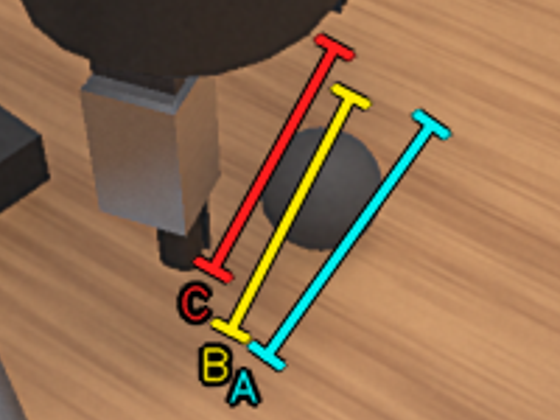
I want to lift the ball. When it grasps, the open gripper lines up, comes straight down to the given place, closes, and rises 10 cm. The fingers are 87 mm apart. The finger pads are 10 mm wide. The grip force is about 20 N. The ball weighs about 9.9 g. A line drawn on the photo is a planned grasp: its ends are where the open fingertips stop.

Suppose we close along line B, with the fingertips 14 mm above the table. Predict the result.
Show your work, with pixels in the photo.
Open fingertips: (230, 330) and (350, 96)
Way in: clear.
The fingers overlap it by 17 mm from their tips.
Width at the pads: 31 mm
Once gripped, the pads press on it head-on.
Weight: about 9.9 g
Center of mass: (321, 189), 5 mm horizontally from the middle of where it's gripped
The pads can hold that.
Answer: It's held firmly, and lifts cleanly.
